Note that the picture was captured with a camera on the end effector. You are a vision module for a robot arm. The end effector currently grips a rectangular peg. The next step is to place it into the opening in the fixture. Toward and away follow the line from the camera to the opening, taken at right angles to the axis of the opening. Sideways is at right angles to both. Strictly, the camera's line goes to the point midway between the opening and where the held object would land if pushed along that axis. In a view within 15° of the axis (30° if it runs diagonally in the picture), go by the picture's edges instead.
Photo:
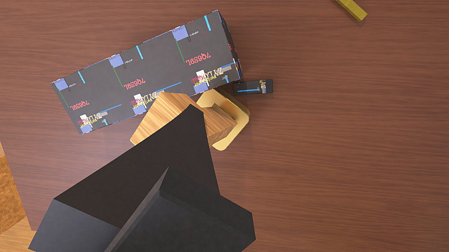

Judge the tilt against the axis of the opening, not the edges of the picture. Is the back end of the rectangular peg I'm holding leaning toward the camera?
Yes.
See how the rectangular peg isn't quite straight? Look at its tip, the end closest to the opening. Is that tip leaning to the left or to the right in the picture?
Right
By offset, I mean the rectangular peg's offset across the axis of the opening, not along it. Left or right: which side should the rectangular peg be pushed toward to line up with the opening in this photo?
left
